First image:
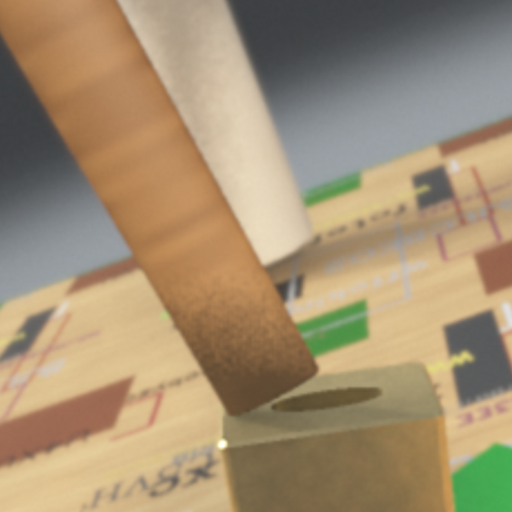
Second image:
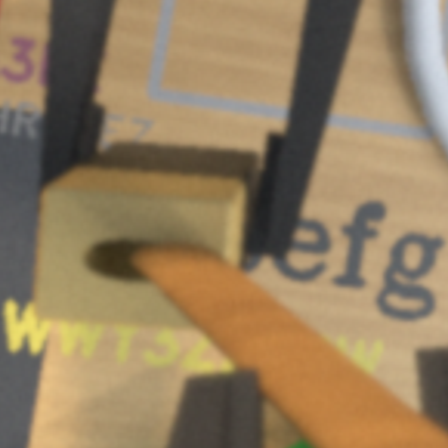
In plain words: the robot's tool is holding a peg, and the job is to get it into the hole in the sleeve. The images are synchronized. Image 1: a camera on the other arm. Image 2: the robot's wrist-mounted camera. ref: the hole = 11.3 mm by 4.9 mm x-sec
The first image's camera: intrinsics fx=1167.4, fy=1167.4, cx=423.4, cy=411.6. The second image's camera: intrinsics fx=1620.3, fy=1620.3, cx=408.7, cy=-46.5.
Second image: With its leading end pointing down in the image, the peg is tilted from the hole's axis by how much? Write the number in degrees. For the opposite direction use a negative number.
-2
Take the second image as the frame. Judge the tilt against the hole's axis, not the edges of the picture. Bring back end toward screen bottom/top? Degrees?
Toward screen top, 2°
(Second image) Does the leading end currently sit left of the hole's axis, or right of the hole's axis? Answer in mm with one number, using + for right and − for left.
+5
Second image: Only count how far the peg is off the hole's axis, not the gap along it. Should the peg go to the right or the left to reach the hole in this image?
The left
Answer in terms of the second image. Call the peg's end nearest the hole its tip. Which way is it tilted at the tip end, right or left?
left
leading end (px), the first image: (274, 393)
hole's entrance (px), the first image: (327, 399)
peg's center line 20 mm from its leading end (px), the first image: (169, 209)
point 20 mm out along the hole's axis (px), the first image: (299, 197)
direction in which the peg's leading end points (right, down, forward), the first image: [0.42, 0.82, 0.39]
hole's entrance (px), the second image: (132, 260)
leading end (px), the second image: (176, 258)
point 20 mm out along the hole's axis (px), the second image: (104, 297)
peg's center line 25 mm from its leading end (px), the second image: (235, 311)
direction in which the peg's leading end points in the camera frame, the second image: [-0.36, -0.03, 0.93]
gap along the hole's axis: 2 mm
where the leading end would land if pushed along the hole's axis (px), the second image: (177, 255)
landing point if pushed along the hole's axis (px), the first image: (277, 410)
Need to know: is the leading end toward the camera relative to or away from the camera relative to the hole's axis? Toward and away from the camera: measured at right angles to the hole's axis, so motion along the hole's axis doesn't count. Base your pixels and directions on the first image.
toward
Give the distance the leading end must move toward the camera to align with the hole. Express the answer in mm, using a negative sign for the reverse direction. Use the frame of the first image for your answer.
-1
